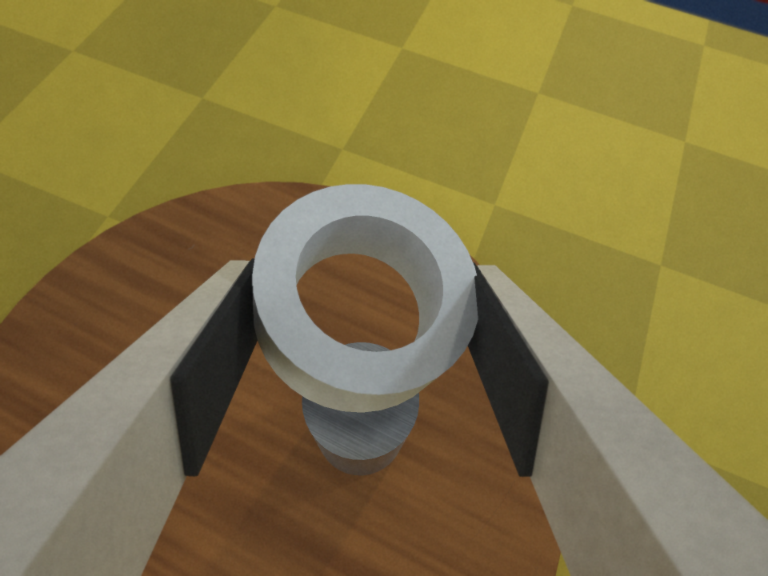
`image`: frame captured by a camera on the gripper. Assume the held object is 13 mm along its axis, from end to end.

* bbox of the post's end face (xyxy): [302, 342, 419, 459]
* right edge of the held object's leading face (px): x=451, y=317
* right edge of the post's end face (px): x=419, y=397
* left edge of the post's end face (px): x=302, y=399
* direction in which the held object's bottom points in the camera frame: [-0.23, 0.42, 0.88]
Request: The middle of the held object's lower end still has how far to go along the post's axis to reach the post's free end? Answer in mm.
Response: Can't tell exactly when looking along the axis: probably 5 to 16 mm. A look from the side would help.
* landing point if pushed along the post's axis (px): x=357, y=335
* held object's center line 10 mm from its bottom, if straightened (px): x=356, y=286
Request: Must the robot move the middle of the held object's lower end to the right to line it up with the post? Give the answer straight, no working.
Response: yes
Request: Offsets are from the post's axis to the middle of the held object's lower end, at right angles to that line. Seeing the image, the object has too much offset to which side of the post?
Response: The left
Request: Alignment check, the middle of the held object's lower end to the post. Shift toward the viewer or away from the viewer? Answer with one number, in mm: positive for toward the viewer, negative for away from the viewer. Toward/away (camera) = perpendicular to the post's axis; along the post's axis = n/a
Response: 12
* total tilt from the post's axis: 11 deg
